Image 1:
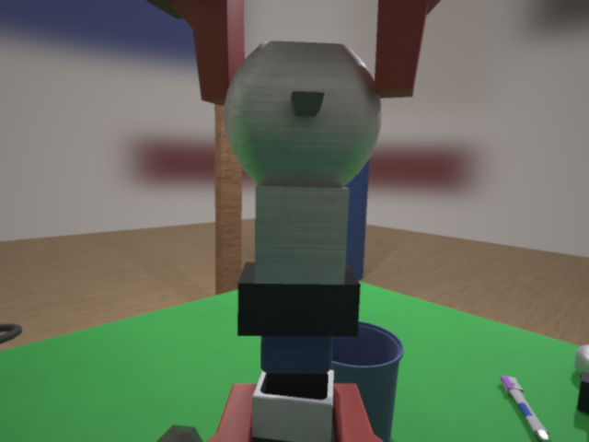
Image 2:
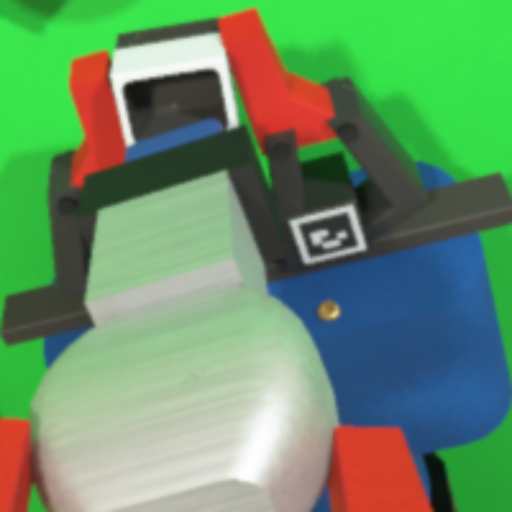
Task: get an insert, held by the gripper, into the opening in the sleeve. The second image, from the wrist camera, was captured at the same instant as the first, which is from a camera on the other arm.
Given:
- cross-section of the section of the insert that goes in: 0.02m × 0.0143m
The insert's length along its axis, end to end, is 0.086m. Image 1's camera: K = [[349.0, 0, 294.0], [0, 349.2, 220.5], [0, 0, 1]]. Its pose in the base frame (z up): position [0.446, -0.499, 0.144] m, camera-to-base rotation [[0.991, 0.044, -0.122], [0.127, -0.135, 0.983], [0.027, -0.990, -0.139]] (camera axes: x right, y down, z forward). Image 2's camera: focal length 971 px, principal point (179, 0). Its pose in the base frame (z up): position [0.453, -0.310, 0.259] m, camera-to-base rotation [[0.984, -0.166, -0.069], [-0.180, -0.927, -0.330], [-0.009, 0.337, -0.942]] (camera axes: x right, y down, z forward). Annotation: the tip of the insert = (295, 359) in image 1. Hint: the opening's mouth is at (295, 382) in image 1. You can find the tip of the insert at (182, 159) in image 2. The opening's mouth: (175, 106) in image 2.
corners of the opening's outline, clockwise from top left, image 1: (268, 365), (328, 371), (327, 400), (258, 393)
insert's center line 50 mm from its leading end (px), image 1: (300, 190)
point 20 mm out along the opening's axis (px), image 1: (297, 322)
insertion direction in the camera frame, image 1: [-0.03, 0.99, 0.15]
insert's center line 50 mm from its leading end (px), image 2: (181, 327)
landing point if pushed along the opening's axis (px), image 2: (182, 132)
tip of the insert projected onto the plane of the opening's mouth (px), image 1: (294, 394)
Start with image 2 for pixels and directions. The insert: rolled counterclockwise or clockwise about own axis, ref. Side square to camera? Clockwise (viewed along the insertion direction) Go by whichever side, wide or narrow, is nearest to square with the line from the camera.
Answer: counterclockwise
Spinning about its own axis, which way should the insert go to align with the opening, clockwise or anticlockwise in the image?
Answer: It should go clockwise.
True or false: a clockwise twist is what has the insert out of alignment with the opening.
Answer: False
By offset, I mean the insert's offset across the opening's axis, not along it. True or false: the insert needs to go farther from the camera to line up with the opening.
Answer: False
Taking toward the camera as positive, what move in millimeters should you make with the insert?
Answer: 6.1 mm
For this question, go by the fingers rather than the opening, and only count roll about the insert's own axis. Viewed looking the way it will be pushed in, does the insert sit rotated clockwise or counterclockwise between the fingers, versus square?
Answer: counterclockwise
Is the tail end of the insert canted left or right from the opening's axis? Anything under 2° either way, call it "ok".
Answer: ok
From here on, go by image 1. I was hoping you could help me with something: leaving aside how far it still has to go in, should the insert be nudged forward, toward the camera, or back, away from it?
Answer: back
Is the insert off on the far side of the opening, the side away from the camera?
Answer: No
